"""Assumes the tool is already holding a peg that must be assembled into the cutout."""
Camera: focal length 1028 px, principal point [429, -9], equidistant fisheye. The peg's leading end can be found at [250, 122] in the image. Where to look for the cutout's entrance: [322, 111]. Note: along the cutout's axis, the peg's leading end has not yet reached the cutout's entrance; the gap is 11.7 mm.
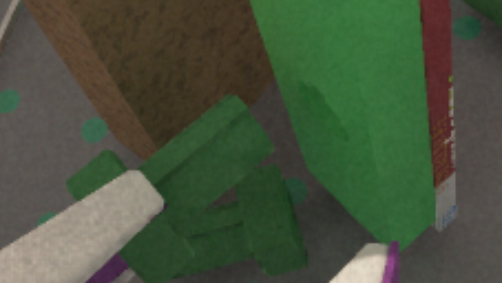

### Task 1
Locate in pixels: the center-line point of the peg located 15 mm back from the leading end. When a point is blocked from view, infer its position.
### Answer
[194, 168]

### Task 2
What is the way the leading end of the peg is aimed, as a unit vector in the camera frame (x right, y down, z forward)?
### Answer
[0.72, -0.60, 0.36]

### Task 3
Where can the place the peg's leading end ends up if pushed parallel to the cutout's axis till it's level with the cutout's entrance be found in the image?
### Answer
[293, 87]

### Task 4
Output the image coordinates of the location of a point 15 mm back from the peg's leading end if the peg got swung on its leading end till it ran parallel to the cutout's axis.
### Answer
[194, 168]
